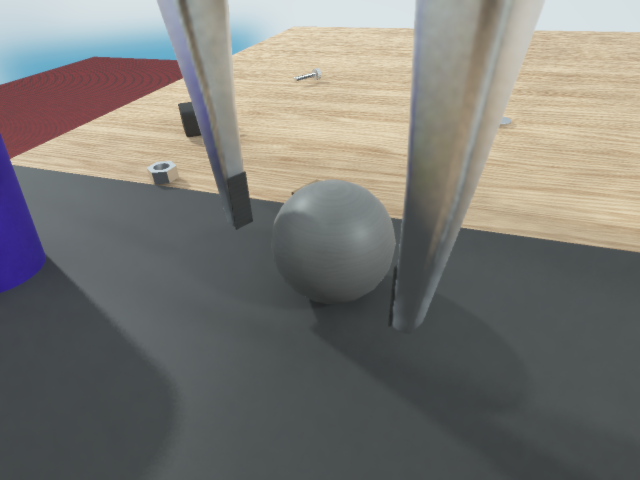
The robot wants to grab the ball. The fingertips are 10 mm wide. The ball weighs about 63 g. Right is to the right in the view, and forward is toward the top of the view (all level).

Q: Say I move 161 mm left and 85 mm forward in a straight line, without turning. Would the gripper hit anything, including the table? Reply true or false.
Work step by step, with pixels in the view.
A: Path of the gripper's tip: (309, 265) to (42, 180)
Height above the table: 36 mm to 36 mm
Nothing is in the way.
Answer: false
